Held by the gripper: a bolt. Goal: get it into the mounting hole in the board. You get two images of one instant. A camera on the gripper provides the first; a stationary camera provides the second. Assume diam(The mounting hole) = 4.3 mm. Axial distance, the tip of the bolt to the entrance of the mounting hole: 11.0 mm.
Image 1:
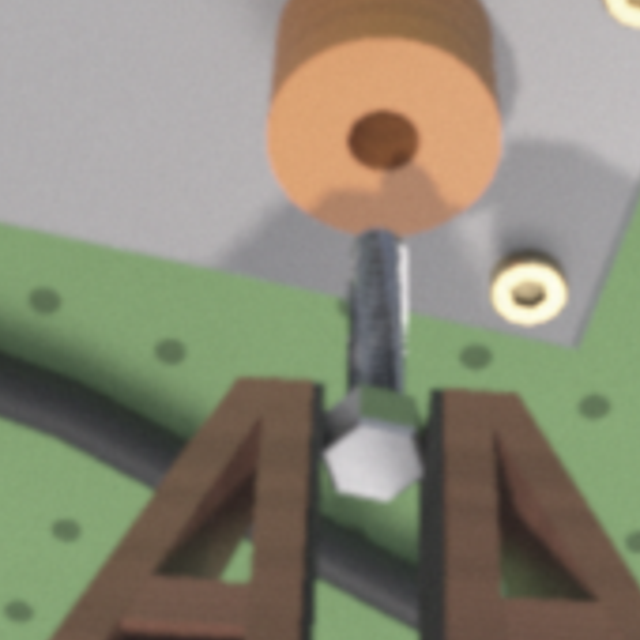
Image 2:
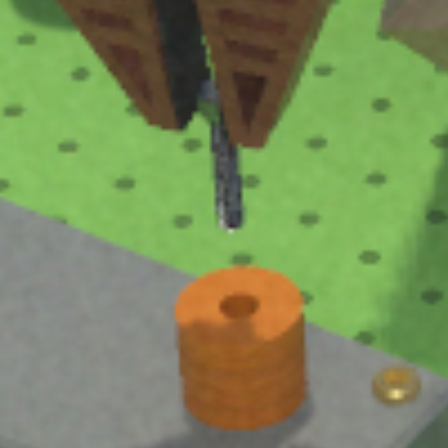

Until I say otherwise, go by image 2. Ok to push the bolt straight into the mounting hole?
Yes. It's lined up and straight, so push it straight in.
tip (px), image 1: (377, 248)
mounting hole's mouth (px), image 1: (383, 141)
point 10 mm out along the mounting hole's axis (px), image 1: (383, 238)
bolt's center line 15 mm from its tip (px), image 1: (374, 428)
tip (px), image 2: (230, 223)
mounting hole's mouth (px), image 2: (238, 306)
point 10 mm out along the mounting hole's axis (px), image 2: (233, 231)
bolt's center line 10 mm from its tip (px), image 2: (224, 147)
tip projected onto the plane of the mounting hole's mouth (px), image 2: (236, 305)
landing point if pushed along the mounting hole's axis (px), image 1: (378, 140)

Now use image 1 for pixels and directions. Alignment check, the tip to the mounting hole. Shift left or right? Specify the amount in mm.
0 mm

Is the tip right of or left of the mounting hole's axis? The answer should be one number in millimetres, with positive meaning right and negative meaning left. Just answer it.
0
